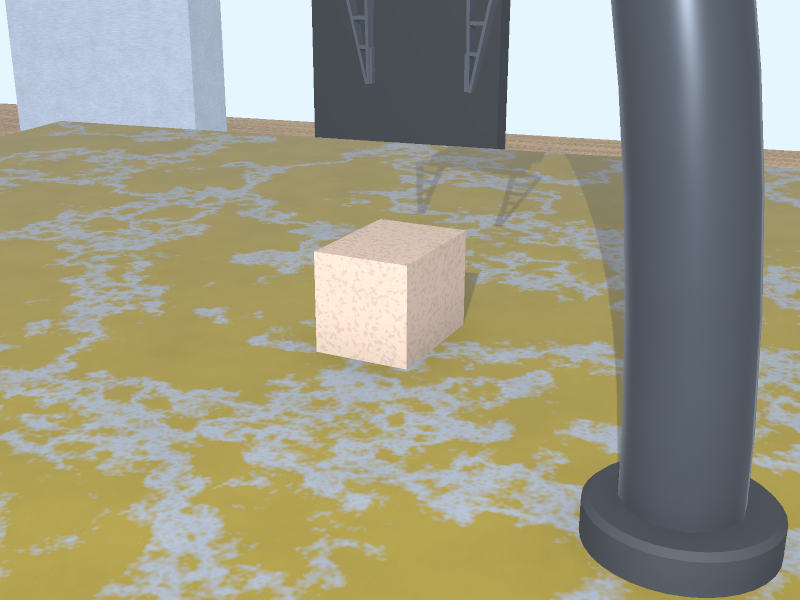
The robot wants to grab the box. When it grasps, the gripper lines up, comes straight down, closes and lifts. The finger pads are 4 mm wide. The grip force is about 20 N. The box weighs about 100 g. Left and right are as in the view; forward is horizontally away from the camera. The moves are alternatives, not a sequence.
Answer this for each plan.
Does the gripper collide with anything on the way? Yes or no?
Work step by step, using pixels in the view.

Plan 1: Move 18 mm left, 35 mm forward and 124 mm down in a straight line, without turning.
Path of the gripper's tip: [418, 87] to [389, 258]
Height above the table: 168 mm to 44 mm
After 105 mm, a finger hits the box at [438, 235].
Answer: Yes

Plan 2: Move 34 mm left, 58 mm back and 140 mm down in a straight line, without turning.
Path of the gripper's tip: [418, 87] to [364, 326]
Height above the table: 168 mm to 28 mm
After 110 mm, a finger hits the box at [335, 247].
Answer: Yes

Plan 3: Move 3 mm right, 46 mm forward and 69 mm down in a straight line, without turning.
Path of the gripper's tip: [418, 87] to [419, 178]
Height above the table: 168 mm to 99 mm
Nothing is in the way.
Answer: No

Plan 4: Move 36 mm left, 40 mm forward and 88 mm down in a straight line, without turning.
Path of the gripper's tip: [418, 87] to [364, 207]
Height above the table: 168 mm to 80 mm
Nothing is in the way.
Answer: No

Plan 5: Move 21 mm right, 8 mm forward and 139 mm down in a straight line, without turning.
Path of the gripper's tip: [418, 87] to [446, 291]
Height above the table: 168 mm to 29 mm
After 102 mm, a finger hits the box at [396, 229].
Answer: Yes
